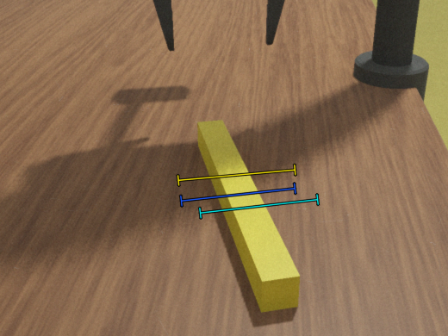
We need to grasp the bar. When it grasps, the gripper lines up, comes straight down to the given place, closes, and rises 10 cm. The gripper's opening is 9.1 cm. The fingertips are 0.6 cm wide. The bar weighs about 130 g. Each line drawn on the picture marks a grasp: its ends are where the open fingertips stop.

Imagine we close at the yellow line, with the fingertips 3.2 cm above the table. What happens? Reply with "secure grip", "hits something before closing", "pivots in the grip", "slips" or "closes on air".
closes on air
